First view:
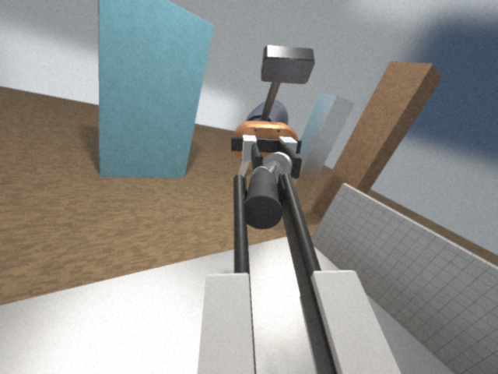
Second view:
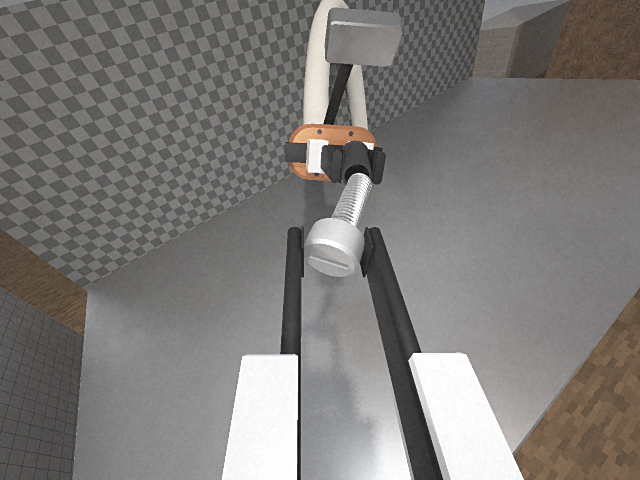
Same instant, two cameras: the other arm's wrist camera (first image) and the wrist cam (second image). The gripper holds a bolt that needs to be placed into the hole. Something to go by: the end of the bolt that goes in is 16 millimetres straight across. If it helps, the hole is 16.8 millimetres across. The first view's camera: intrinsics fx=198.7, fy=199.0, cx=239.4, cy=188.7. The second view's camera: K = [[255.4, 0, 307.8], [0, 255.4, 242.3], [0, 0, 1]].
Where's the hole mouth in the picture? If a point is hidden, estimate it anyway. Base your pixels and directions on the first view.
(263, 183)
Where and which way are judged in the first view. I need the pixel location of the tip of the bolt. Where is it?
(261, 176)
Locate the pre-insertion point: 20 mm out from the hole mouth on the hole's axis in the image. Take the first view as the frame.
(263, 172)
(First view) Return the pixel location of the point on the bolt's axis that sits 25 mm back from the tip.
(269, 171)
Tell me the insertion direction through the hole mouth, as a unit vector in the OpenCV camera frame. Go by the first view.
[-0.13, 0.46, -0.88]
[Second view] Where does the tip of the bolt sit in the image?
(360, 182)
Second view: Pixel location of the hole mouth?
(356, 176)
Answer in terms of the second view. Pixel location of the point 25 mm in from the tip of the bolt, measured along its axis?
(349, 208)
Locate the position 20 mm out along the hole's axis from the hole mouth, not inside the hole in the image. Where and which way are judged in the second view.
(358, 190)
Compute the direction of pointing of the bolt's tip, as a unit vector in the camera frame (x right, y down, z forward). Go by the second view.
[0.36, -0.74, 0.56]
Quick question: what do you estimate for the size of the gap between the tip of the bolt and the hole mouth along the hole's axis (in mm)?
11
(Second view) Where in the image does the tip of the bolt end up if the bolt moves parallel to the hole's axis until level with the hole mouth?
(359, 175)
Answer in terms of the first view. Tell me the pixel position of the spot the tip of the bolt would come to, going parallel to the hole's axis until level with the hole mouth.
(260, 182)
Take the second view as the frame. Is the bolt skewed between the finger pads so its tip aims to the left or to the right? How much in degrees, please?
22.0 degrees right
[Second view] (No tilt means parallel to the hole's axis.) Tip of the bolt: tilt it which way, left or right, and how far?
18.1° to the left
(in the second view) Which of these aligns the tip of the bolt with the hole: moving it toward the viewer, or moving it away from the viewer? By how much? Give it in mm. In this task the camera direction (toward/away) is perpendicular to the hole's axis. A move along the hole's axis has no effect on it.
0 mm
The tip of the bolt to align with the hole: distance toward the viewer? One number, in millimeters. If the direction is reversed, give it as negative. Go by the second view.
0
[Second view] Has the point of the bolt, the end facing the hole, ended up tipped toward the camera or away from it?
Toward the camera
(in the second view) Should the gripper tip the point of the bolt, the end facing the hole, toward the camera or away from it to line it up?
Away from it
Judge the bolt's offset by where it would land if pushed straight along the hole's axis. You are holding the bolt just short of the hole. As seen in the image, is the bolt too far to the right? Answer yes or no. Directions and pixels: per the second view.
Yes
